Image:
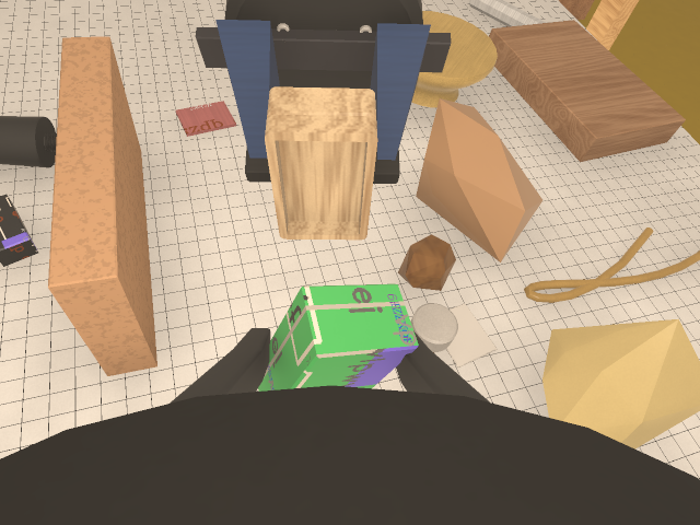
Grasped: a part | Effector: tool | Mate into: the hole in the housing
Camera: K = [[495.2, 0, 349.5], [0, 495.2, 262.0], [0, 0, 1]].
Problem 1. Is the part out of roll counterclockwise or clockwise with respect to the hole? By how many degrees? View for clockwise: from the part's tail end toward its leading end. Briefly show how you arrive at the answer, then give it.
Across its leading end, its midline runs from (276, 330) to (359, 325)
Matched to the hole, that would run from (275, 337) to (362, 318)
So it's rolled about 20° clockwise
So: clockwise, 20°
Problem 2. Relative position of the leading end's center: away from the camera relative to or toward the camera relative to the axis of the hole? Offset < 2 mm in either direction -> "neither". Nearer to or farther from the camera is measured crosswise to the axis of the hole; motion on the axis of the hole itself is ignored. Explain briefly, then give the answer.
Leading end at (319, 328), hole at (322, 194)
Gap along the axis ≈ 56.2 mm
Pushed straight in, it lands at (322, 189)
Its miss has a component of 4.6 px toward the camera
Scale that way ≈ 1.7 px/mm
Offset = 4.6 / 1.7 = 2.7 mm
So: toward
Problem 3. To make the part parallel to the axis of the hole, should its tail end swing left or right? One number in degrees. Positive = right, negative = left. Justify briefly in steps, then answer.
Leading end at (319, 328)
10 mm back along its center line: (326, 357)
If it were straight, that would be at (319, 358)
The difference has a component of 7.7 px right
At about 3.27 px/mm, that's 7.7 / 3.27 = 2.4 mm
Its tail end leans asin(2.4 / 10) = 14° that way, so its leading end points left
So: -14
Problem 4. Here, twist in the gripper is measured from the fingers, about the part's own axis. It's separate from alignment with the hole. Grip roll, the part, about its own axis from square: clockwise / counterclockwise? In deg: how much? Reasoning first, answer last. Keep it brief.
Across its leading end, its midline runs from (276, 330) to (359, 325)
Square in the fingers, that would run from (275, 337) to (362, 318)
So it's rolled about 20° clockwise
So: clockwise, 20°
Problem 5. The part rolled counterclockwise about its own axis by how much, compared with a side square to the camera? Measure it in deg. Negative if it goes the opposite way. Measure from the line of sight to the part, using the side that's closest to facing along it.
-25
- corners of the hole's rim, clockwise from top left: (274, 140), (367, 142), (359, 235), (287, 234)
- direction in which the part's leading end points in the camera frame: [-0.25, -0.83, 0.49]
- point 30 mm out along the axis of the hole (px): (321, 261)
